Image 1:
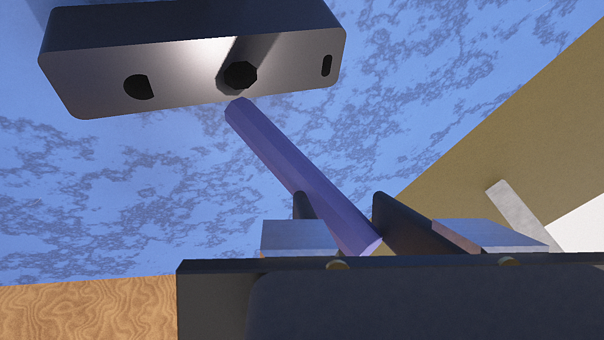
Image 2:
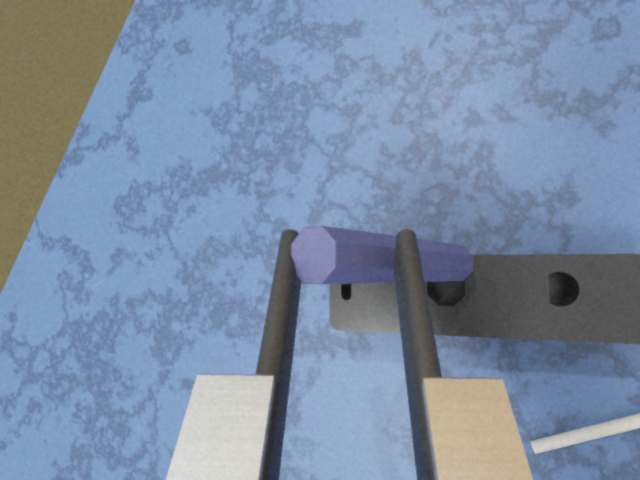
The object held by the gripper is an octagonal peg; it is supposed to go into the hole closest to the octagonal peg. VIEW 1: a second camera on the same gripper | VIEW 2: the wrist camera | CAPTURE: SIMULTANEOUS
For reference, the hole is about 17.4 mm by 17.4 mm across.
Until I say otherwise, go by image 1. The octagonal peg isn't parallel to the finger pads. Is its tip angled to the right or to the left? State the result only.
Left
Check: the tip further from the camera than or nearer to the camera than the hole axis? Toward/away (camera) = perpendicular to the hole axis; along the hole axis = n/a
Further
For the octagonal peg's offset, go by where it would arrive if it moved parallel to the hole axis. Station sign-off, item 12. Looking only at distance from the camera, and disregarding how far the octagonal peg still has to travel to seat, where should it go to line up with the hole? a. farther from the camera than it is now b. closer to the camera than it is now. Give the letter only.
b
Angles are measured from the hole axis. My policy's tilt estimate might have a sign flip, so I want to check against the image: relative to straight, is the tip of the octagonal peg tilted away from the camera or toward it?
The tip is tilted toward the camera.
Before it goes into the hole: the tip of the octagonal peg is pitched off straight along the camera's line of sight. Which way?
Toward the lens
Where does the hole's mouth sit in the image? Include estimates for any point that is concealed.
[240, 75]
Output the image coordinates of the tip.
[237, 109]
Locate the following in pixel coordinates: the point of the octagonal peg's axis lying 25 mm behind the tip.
[264, 138]
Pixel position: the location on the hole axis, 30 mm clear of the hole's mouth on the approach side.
[252, 113]
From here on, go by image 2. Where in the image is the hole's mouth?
[445, 287]
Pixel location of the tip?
[455, 263]
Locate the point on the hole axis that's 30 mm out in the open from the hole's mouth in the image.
[442, 289]
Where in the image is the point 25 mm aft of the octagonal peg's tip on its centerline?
[431, 261]
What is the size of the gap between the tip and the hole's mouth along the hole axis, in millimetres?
13
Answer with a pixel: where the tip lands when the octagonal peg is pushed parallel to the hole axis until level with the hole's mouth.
[456, 263]
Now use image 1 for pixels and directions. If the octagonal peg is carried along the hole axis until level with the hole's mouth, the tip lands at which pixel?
[233, 94]
